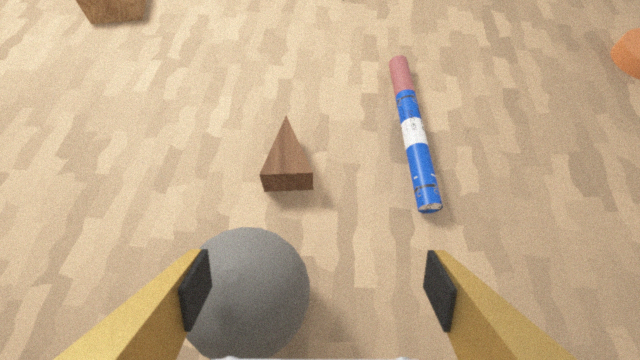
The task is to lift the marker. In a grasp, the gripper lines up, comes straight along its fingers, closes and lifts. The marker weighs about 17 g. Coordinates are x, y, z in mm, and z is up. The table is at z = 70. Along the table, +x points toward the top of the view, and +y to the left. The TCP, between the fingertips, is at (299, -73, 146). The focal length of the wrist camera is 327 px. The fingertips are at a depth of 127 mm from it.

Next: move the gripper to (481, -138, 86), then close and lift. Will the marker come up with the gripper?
Yes

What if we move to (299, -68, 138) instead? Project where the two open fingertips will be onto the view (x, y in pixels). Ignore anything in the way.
(203, 272) and (407, 273)

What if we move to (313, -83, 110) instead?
(254, 258) and (419, 258)

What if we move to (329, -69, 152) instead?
(208, 192) and (407, 193)
